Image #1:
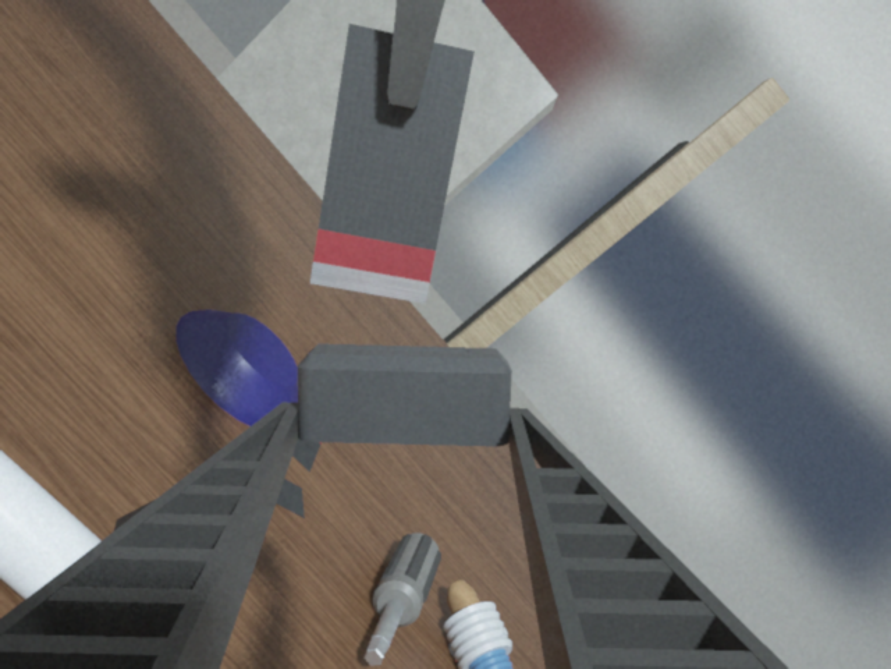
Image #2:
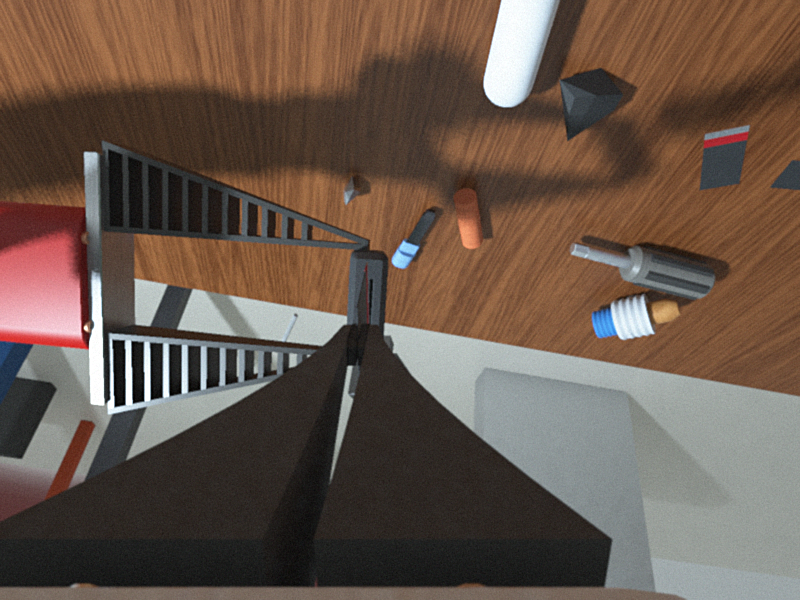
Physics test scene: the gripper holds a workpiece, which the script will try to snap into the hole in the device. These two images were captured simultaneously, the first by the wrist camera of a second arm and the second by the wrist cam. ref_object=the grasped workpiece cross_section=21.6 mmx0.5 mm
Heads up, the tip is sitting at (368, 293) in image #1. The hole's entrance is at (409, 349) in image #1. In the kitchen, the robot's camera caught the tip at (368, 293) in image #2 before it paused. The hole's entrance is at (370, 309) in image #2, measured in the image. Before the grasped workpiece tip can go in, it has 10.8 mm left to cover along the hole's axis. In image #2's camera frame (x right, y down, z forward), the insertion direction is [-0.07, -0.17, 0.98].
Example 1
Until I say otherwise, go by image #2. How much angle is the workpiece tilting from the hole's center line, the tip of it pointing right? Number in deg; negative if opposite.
4
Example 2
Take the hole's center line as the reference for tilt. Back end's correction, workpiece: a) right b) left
a
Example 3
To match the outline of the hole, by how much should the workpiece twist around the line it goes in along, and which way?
Clockwise, 4°.
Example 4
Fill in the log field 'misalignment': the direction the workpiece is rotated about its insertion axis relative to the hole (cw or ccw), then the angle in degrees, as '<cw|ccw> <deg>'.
ccw 4
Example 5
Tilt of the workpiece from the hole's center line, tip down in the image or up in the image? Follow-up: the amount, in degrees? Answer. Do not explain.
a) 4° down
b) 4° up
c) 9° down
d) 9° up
d
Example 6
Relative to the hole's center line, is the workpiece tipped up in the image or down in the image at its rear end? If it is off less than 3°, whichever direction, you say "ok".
Down
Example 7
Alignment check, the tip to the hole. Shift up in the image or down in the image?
Down
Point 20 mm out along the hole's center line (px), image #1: (411, 243)
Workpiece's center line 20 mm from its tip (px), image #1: (387, 184)
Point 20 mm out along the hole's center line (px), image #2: (371, 321)
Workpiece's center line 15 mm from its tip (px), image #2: (365, 308)
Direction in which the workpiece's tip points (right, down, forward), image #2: [0.00, -0.33, 0.95]
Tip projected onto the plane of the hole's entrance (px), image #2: (367, 288)
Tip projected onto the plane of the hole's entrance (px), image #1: (368, 350)
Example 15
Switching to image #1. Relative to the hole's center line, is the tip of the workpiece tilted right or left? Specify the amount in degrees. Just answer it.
9° left
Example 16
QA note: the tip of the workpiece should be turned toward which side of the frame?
Right
